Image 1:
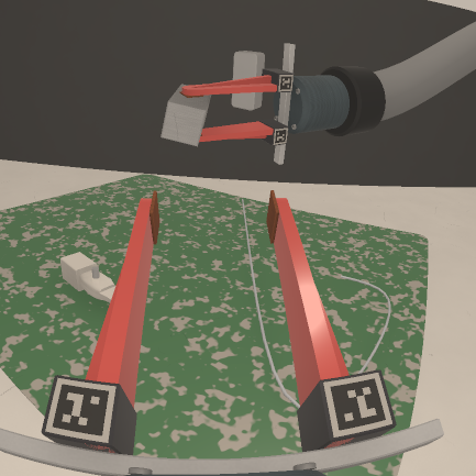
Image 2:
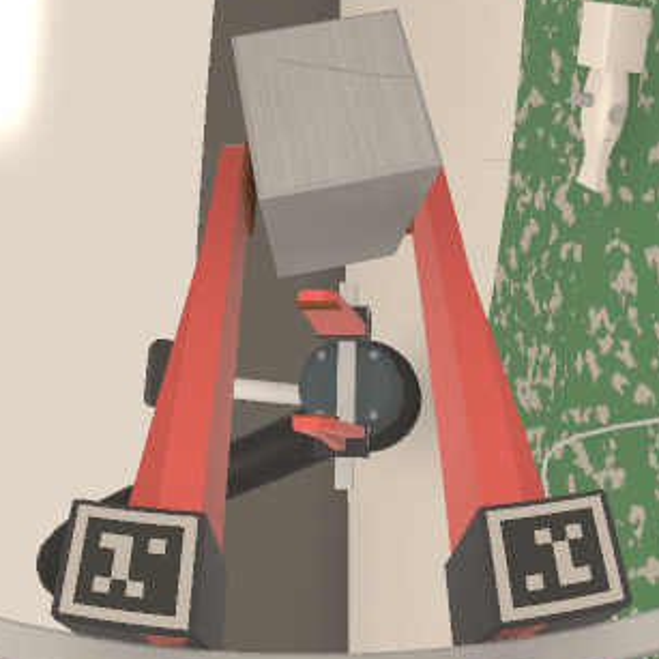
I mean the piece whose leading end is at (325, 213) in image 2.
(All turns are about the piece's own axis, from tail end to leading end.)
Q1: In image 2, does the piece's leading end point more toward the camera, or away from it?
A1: Away
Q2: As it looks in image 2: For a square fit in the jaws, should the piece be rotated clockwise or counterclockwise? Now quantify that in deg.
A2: Clockwise, 11.1°
